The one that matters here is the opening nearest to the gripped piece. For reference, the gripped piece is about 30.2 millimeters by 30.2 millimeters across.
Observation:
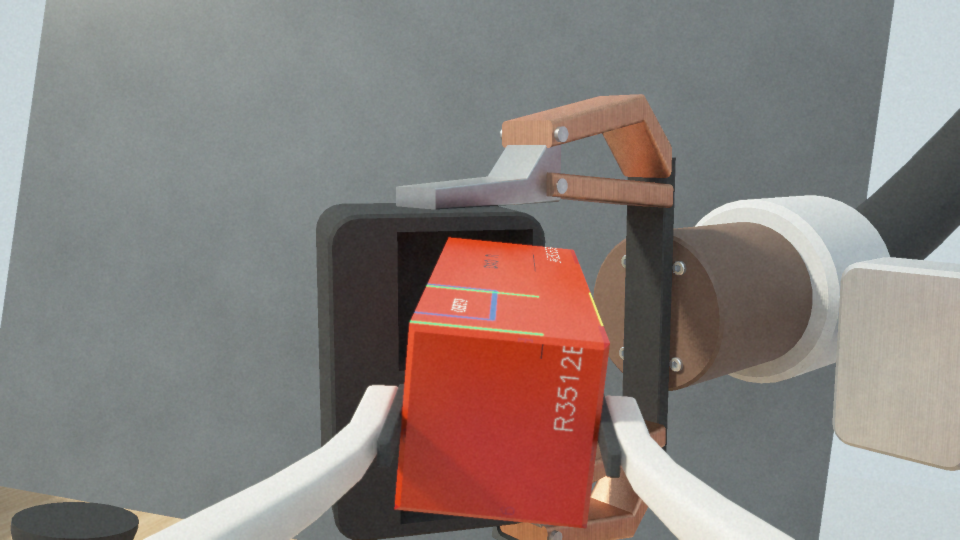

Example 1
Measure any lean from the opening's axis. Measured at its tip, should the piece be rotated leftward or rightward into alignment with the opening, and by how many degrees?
Leftward, 16°
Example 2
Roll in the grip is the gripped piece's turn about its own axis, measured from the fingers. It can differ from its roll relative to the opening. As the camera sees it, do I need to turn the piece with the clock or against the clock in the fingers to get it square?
against
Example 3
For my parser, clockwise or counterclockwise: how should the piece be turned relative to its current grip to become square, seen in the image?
counterclockwise
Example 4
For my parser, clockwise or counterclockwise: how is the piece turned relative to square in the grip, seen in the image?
clockwise
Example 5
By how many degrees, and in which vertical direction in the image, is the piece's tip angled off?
3° up
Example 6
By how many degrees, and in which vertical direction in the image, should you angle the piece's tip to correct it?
3° down
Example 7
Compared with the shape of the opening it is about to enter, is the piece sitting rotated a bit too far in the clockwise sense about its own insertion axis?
Yes
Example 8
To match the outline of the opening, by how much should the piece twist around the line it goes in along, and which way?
Anticlockwise, 5°.
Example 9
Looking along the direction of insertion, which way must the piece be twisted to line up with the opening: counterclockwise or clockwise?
counterclockwise
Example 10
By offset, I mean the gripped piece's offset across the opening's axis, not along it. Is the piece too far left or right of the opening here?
right
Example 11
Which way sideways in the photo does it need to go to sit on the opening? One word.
left
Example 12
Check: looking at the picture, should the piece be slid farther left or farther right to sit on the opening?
Farther left
